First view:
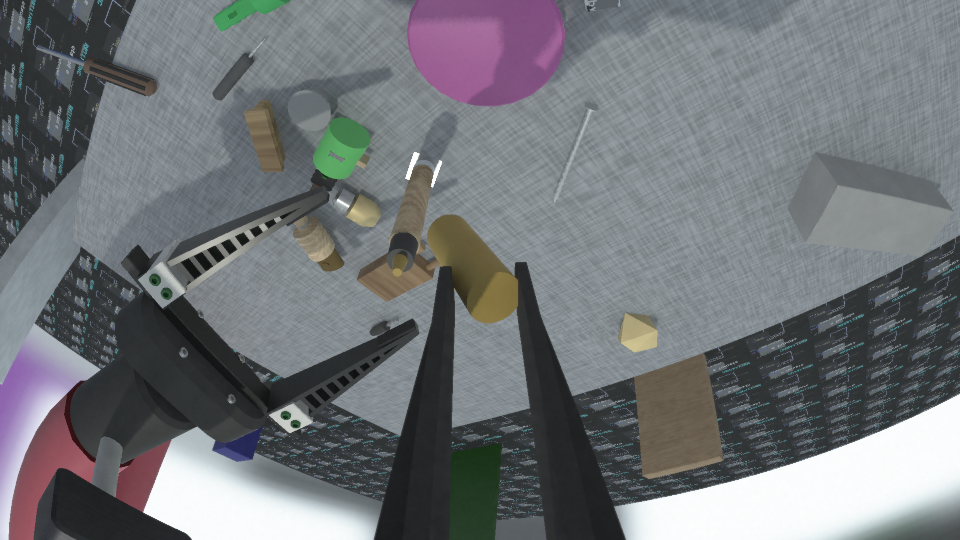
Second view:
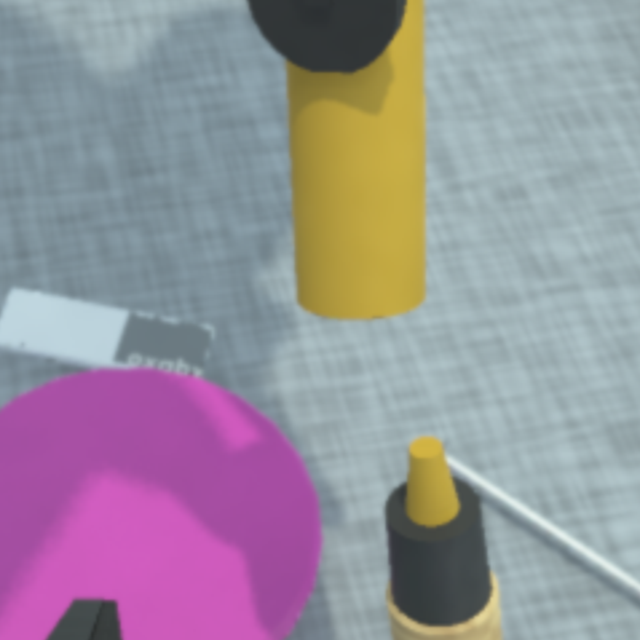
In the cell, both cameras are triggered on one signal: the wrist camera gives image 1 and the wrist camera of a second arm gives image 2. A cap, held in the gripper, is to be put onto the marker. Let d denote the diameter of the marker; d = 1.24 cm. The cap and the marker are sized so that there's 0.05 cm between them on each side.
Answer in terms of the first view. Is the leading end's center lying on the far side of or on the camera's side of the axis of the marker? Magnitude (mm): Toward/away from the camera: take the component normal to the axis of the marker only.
camera's side, 21.1 mm

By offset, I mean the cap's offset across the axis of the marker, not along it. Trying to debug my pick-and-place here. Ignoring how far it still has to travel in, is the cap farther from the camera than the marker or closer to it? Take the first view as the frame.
Closer

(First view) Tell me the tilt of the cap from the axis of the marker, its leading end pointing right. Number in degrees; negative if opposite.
-17

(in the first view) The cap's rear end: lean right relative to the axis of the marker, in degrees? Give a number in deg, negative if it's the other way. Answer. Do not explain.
17

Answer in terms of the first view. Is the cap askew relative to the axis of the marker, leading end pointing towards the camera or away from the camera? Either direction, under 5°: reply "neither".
away

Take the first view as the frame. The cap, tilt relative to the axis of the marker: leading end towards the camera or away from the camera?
away
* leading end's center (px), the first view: (448, 234)
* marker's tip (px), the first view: (397, 272)
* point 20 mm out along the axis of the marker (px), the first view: (390, 300)
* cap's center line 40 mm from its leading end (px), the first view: (485, 285)
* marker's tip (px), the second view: (425, 447)
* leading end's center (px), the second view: (361, 299)
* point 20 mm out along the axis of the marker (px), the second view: (409, 303)
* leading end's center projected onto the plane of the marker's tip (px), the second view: (363, 315)
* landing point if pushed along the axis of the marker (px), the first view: (448, 231)
